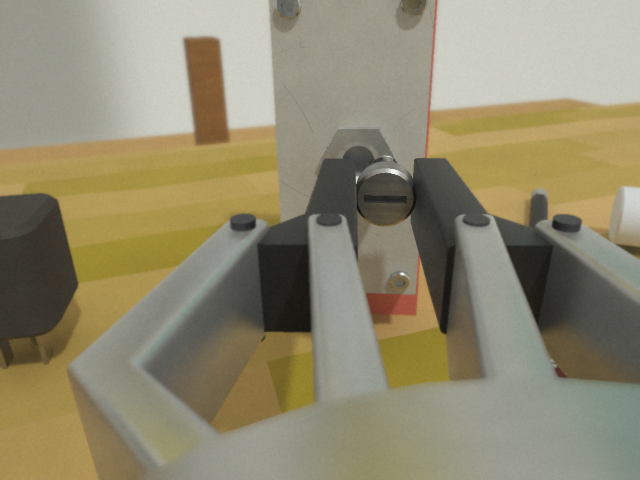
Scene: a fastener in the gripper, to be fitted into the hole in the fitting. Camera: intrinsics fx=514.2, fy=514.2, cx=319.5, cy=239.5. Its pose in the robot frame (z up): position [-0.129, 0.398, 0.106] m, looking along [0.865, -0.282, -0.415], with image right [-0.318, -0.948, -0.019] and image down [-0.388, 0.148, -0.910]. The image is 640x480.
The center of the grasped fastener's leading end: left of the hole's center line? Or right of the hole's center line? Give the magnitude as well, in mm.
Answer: Right, 7.8 mm

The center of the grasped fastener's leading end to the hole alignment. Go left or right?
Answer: Left

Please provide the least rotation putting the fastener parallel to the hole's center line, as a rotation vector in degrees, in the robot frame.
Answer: [0, 0, 0]

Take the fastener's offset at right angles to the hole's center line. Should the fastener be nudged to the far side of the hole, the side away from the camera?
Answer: No

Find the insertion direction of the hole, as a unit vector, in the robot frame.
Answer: [0.91, -0.42, 0.00]

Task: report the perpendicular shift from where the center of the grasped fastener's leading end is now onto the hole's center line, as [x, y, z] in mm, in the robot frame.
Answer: [3.2, 7.0, 1.1]
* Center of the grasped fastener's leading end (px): (384, 168)
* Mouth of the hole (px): (358, 162)
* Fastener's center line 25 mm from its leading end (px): (385, 196)
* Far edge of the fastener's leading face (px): (383, 180)
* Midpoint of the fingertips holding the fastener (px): (383, 191)
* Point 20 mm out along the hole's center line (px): (355, 184)
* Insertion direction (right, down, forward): [0.11, -0.41, 0.90]
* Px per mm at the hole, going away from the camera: 3.3
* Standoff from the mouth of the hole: 1.2 mm
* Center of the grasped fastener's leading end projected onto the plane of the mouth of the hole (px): (384, 166)
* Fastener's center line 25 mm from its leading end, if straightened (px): (385, 197)
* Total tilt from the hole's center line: 0 degrees
